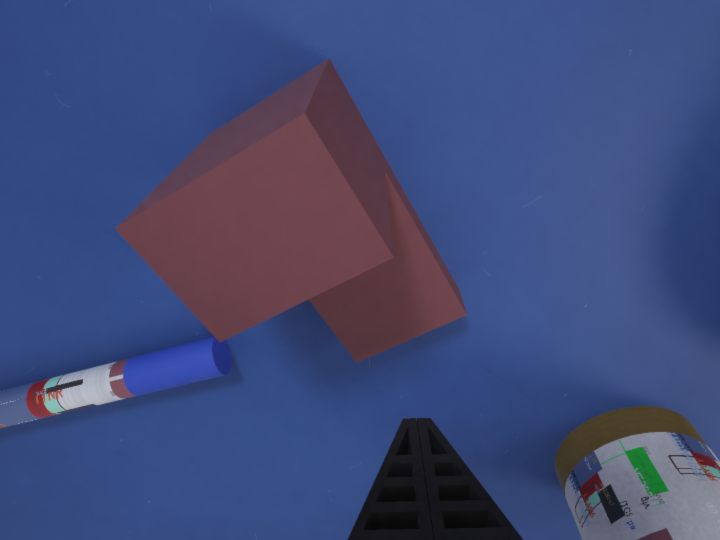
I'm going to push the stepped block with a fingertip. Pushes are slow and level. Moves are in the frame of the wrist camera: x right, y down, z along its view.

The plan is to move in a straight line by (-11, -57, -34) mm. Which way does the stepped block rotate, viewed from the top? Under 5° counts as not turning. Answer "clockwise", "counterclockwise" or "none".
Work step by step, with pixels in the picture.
The push goes from (416, 437) to (385, 225).
In the picture, it goes mostly up.
The center of mass is at (313, 212). Projected to the push's height, it's at (298, 283).
The push's line passes right of the center of mass.
Pushing up, right of the center of mass, turns it counterclockwise.
Answer: counterclockwise

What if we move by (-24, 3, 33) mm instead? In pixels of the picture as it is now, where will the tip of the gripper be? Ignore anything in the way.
(335, 413)

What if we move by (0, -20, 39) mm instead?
(403, 346)

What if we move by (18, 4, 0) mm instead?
(478, 453)

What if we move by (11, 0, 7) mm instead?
(449, 429)

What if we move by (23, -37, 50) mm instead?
(460, 296)
